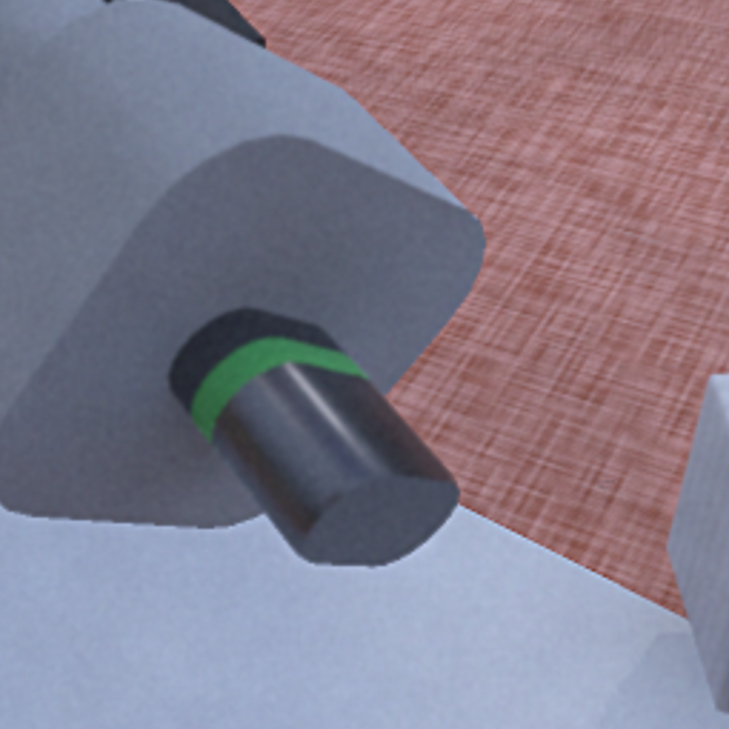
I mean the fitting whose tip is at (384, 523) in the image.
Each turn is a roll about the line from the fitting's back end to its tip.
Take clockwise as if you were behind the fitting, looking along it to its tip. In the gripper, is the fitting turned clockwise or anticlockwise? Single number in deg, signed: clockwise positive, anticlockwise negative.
-29.2
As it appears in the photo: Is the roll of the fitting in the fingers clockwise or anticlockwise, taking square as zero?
Clockwise
